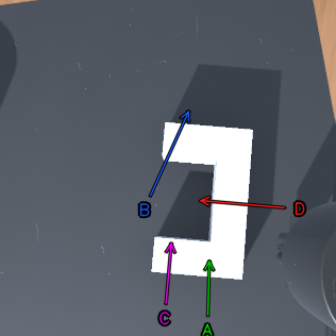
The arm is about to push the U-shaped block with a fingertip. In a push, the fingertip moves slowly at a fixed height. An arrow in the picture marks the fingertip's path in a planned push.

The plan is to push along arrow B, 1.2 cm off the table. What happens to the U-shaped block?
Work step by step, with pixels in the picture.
The push goes from (150, 196) to (188, 111).
In the picture, it goes mostly up.
The center of mass is at (210, 201).
The push's line passes left of the center of mass.
Pushing up, left of the center of mass, turns it clockwise.
Answer: It slides, and turns clockwise by about 35° (seen from above).
